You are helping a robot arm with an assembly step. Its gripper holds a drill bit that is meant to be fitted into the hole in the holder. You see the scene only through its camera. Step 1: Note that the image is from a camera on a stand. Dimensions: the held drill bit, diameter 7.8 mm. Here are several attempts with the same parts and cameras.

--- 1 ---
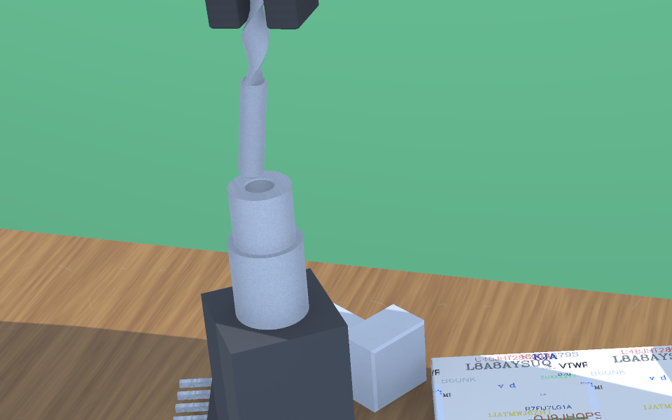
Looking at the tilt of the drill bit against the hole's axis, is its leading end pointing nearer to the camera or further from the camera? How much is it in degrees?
further, 8.8°
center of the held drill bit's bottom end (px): (250,172)
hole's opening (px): (259,185)
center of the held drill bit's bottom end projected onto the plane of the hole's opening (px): (253,194)

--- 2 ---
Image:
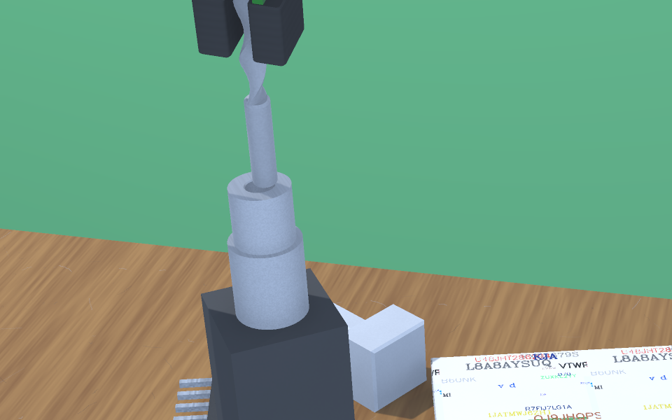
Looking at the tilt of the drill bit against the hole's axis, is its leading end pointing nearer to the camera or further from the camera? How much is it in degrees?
further, 15.0°
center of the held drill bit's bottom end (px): (265,181)
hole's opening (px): (259,185)
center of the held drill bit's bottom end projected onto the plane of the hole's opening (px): (265,187)
